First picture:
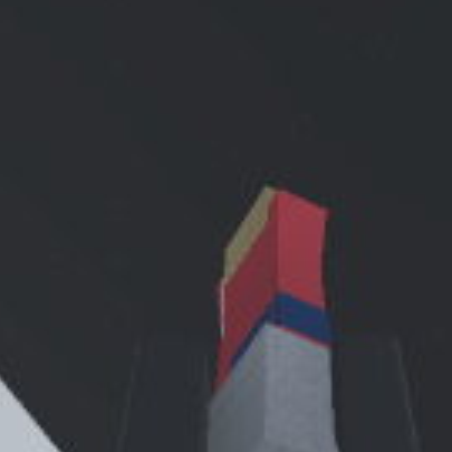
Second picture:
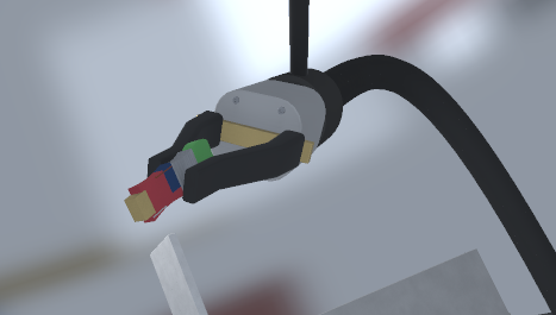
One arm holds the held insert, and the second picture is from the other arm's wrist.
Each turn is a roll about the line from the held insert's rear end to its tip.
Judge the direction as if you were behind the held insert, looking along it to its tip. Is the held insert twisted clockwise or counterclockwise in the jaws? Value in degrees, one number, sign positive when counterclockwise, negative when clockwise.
-28
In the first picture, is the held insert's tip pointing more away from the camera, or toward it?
away
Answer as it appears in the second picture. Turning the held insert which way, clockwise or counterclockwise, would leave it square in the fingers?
clockwise
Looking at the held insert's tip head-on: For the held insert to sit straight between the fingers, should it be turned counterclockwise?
no
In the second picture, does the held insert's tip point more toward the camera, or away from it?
toward
